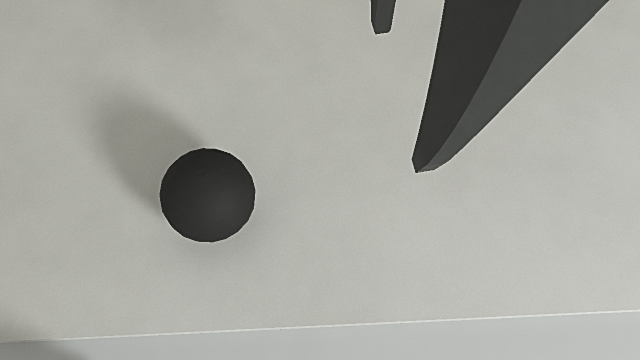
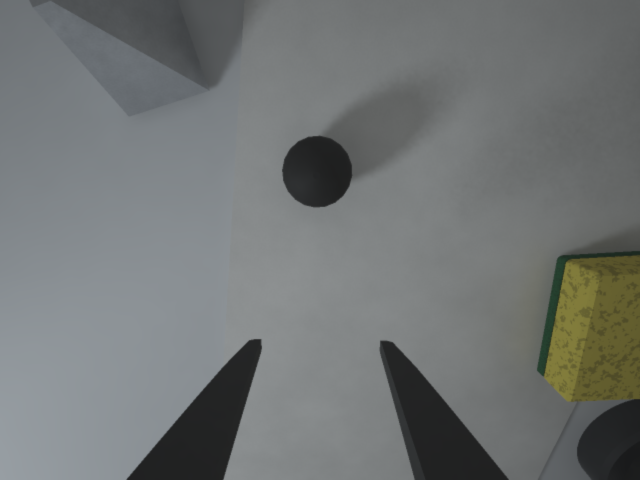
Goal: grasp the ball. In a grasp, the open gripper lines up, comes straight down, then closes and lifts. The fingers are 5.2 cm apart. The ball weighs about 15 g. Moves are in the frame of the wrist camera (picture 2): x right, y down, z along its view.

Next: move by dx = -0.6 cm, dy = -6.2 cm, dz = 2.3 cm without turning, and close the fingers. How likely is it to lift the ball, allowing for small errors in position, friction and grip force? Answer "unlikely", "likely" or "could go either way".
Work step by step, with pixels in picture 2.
Open fingertips: [258, 208] and [358, 209]
Their height above the table: 2.3 cm
Way in: clear.
The fingers overlap it by 0.4 cm from their tips.
They only catch its edge, so the first finger pushes it aside.
Answer: unlikely

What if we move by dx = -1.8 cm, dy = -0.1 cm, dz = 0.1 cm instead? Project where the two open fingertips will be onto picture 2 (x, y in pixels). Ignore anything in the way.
[222, 339] and [339, 340]

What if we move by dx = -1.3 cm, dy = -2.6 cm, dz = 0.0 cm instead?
[231, 284] and [349, 285]

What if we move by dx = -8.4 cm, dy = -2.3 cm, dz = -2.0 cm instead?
[23, 302] and [163, 304]

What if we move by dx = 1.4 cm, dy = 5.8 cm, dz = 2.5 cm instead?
[298, 436] and [397, 437]

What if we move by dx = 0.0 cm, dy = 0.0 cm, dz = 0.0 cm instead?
[262, 343] and [380, 345]

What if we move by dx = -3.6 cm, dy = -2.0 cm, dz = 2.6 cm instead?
[203, 287] and [301, 288]

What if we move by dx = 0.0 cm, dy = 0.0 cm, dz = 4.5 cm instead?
[276, 316] and [364, 317]
